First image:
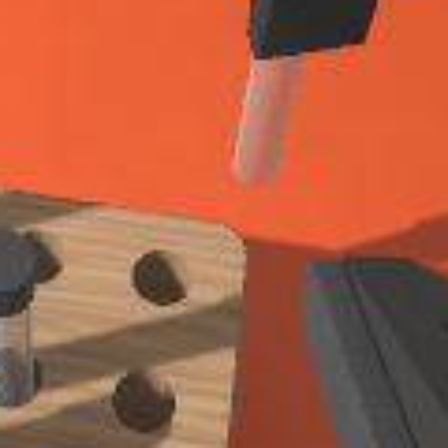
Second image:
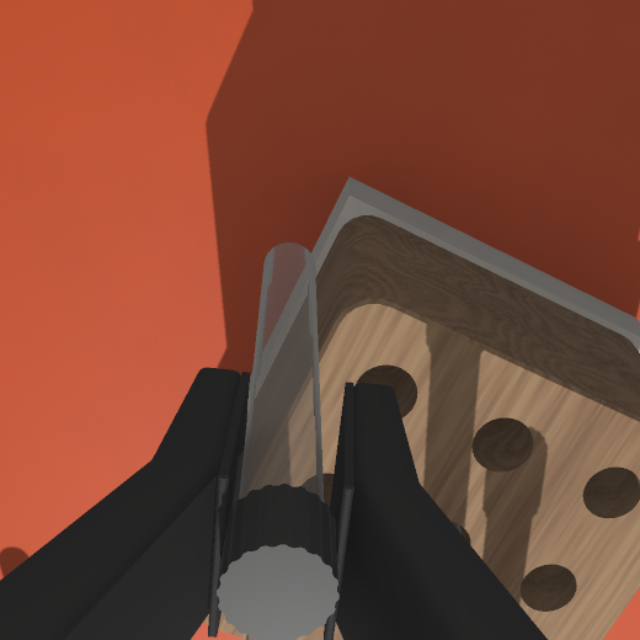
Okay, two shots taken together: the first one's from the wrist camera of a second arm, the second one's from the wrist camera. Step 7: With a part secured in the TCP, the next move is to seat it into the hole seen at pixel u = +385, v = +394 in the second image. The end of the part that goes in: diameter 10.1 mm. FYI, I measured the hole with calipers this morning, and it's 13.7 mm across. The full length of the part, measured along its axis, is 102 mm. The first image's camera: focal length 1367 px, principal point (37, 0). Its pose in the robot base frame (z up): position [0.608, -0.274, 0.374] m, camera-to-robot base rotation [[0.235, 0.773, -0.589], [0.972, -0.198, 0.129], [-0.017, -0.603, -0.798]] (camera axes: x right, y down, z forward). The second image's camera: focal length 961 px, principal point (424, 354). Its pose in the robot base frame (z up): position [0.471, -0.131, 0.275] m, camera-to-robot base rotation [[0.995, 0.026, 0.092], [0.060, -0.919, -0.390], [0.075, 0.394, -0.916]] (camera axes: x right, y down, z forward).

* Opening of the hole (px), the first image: (161, 277)
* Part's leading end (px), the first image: (254, 169)
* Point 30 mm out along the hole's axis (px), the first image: (169, 214)
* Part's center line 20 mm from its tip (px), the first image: (262, 128)
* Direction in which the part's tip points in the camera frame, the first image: [0.03, 0.56, 0.83]
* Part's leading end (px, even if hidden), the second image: (289, 265)
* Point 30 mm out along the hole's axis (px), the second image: (391, 463)
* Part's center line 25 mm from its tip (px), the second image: (288, 312)
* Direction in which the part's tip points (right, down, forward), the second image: [-0.11, -0.42, 0.90]
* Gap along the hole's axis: 2 mm
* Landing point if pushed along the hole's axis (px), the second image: (290, 262)
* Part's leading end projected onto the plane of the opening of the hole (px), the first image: (253, 173)
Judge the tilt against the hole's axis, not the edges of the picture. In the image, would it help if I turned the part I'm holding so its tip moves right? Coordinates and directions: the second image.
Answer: Yes
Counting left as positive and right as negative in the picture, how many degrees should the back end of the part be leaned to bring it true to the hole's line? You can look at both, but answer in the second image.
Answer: 2°
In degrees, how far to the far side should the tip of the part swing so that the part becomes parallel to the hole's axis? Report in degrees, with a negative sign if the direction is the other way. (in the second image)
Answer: 2
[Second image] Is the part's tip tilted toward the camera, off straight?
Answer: Yes.
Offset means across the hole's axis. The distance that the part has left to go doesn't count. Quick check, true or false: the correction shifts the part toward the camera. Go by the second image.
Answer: False
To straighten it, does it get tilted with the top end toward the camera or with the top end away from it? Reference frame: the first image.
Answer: Top away
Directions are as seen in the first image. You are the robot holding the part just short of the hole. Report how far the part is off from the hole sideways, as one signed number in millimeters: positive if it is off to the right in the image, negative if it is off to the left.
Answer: +17 mm
